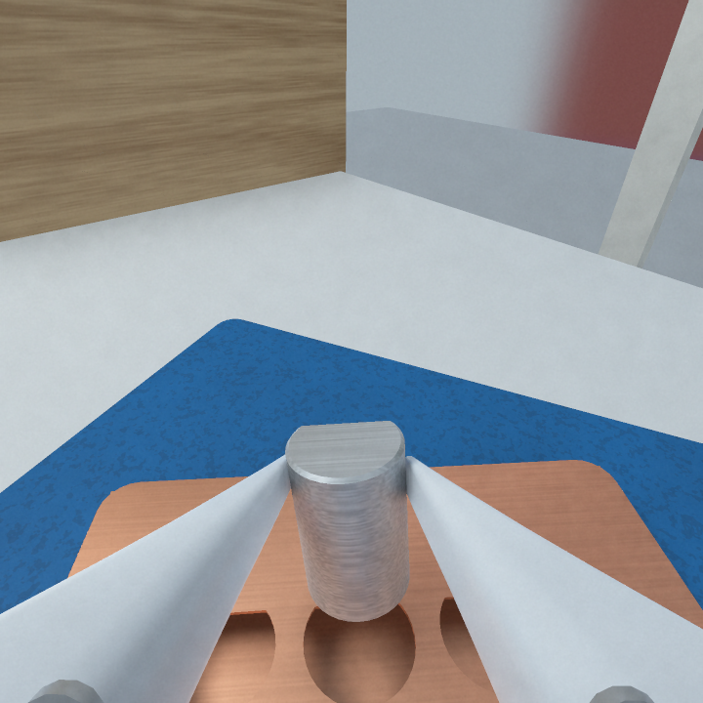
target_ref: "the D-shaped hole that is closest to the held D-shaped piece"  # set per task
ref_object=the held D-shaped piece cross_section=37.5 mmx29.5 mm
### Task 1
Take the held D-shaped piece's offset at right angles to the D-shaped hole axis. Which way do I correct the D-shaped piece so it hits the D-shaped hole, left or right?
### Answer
right
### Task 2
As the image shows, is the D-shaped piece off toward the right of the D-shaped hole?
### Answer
No
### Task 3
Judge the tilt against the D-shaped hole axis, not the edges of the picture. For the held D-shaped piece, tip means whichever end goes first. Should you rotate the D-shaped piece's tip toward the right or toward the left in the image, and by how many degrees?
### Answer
Toward the left, 6°
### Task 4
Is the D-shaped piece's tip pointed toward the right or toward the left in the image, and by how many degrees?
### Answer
Toward the right, 6°
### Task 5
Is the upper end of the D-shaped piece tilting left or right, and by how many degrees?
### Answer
Left, 6 degrees
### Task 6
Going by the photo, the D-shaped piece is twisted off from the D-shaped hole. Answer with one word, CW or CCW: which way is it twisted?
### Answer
CW
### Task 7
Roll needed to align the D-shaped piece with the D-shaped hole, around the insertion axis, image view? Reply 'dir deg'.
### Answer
ccw 5
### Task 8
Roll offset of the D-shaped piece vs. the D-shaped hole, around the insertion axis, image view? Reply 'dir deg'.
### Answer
cw 5
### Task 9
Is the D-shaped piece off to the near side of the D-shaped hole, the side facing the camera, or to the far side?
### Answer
far
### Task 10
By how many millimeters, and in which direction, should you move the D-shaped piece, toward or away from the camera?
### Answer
12.0 mm toward the camera
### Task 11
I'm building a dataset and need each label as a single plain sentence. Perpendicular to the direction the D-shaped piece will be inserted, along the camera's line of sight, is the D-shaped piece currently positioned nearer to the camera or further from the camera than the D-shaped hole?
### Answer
It is positioned further from the camera.
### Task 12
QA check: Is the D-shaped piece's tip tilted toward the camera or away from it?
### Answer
The tip is tilted 11° toward the camera.
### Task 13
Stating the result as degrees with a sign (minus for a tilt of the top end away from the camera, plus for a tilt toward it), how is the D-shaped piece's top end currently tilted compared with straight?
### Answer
-11°
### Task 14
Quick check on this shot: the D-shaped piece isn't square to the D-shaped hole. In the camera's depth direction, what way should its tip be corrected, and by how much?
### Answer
Away from the camera, 11°
